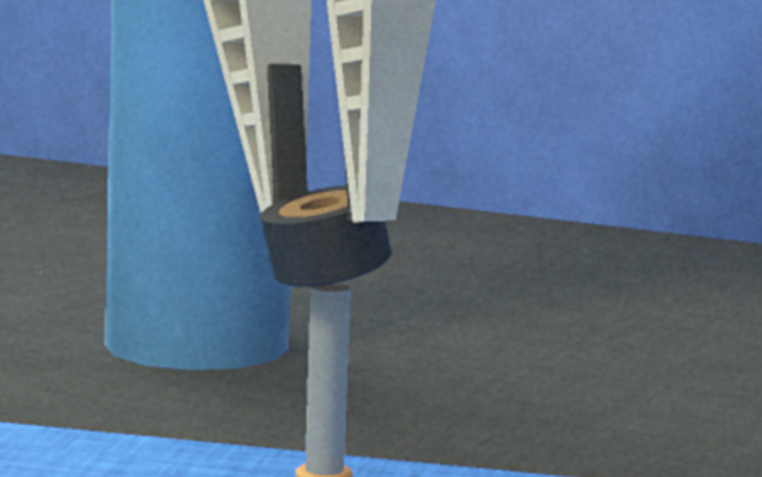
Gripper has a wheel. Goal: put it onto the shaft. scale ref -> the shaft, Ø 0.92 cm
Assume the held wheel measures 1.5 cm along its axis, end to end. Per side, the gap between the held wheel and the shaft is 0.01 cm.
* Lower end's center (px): [333, 267]
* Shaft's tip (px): [330, 287]
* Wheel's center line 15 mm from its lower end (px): [320, 204]
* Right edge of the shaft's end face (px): [350, 288]
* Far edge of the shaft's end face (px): [330, 283]
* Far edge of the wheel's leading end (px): [332, 250]
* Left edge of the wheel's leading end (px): [274, 278]
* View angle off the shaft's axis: 78°
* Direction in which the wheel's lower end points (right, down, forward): [0.20, 0.90, 0.38]
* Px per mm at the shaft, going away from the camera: 0.9
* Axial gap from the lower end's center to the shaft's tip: 4.8 mm
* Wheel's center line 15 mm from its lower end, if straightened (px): [335, 202]
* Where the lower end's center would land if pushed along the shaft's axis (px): [332, 287]

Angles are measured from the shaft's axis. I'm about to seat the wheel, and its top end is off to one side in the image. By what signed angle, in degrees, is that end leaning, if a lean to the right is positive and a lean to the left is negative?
-14°

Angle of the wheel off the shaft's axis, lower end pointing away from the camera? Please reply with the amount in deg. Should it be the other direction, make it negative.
5

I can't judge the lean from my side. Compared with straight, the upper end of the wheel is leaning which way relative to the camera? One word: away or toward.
toward
